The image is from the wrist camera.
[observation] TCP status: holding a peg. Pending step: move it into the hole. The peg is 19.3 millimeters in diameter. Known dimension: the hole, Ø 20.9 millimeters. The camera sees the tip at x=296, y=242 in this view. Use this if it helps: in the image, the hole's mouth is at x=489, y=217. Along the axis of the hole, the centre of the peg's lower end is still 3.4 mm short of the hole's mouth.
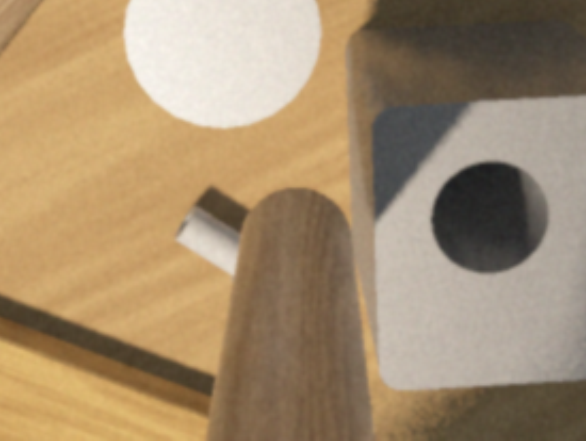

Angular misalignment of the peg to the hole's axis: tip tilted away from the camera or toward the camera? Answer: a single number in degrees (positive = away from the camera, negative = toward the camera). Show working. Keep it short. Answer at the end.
Tip at x=296, y=242
50 mm back along its center line: x=292, y=360
If it were straight, that would be at x=313, y=396
The difference has a component of 39.6 px toward the camera
At about 7.01 px/mm, that's 39.6 / 7.01 = 5.6 mm
Its rear end leans asin(5.6 / 50) = 6° that way, so its tip points away from the camera
Final answer: 6
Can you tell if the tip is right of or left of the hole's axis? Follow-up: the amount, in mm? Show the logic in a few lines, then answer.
Tip at x=296, y=242, hole at x=489, y=217
Gap along the axis ≈ 3.4 mm
Pushed straight in, it lands at x=295, y=234
Its miss has a component of 190.6 px left
Scale that way ≈ 5.71 px/mm
Offset = 190.6 / 5.71 = 33.4 mm
Final answer: Left, 33.4 mm
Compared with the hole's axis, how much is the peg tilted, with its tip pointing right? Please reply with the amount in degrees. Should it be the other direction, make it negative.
1
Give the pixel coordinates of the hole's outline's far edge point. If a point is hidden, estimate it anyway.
x=505, y=271
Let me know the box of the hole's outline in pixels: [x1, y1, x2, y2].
[431, 161, 548, 273]
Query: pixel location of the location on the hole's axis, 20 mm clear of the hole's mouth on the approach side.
x=514, y=266
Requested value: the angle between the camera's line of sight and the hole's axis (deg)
25°
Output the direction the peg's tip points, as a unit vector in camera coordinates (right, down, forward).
[0.01, -0.06, 1.00]
